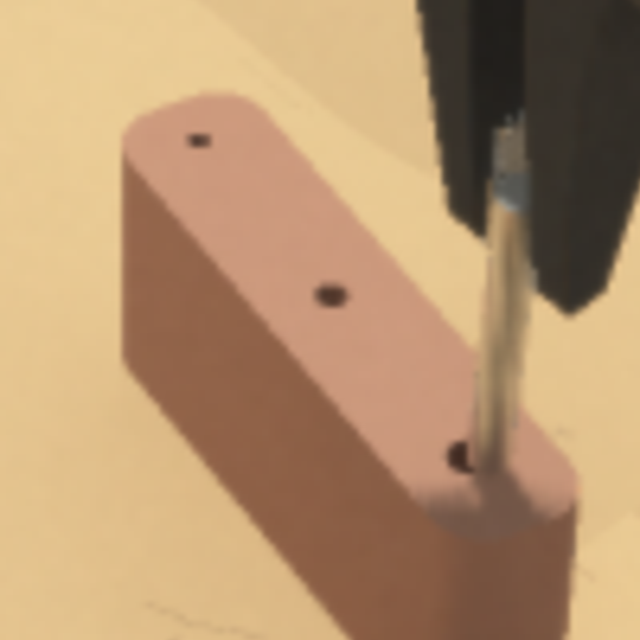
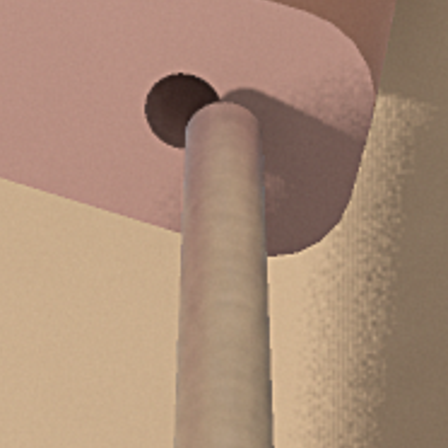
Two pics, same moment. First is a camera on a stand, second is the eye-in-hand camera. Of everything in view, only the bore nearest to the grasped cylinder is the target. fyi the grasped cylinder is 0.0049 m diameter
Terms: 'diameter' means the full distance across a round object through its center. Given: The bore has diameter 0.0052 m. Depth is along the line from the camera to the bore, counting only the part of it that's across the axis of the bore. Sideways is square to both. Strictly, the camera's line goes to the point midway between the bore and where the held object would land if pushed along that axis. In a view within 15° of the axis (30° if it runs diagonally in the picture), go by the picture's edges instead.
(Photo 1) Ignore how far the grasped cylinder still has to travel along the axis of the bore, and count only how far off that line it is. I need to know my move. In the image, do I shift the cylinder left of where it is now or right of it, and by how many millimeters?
Left of it, 2 mm
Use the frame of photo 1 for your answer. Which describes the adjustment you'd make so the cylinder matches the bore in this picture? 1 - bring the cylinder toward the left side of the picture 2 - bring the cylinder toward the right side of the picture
1
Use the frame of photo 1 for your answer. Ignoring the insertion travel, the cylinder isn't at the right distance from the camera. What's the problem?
It's too close to the camera.
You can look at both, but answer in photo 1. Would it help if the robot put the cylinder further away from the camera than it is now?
Yes
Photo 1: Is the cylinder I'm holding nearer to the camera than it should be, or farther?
It's nearer than it should be.
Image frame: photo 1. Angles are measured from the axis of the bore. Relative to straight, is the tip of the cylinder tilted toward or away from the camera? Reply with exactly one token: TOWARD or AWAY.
AWAY
